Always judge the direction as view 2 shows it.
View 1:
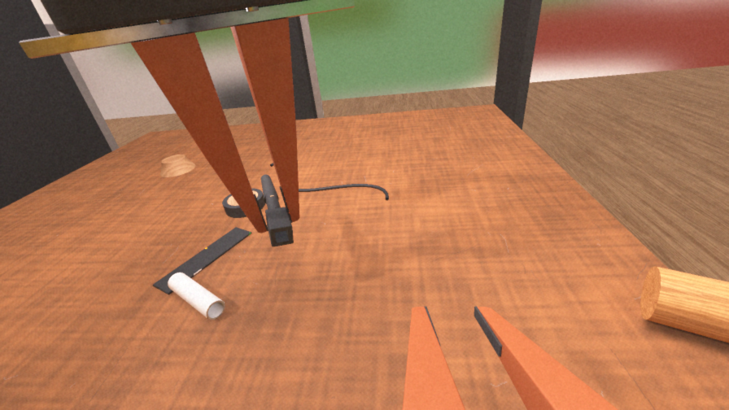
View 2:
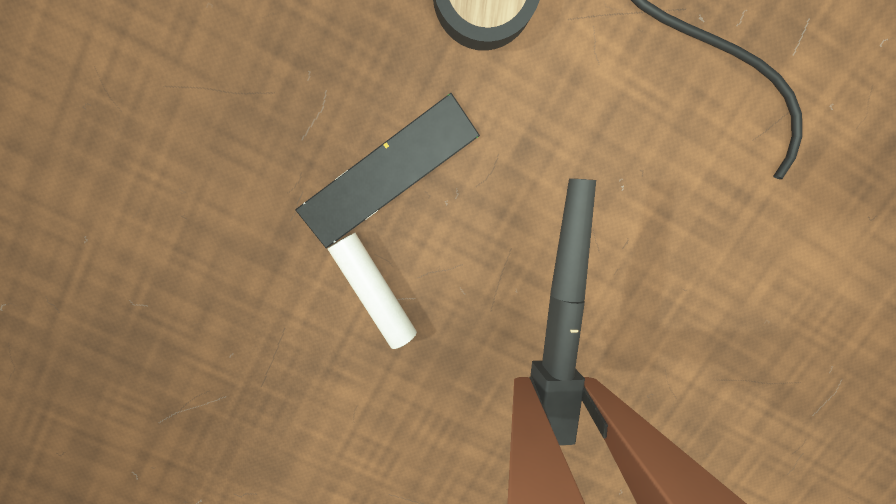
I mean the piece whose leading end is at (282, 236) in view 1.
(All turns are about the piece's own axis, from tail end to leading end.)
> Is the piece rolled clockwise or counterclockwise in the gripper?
Counterclockwise

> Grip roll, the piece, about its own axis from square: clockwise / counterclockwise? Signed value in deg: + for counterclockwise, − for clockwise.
10
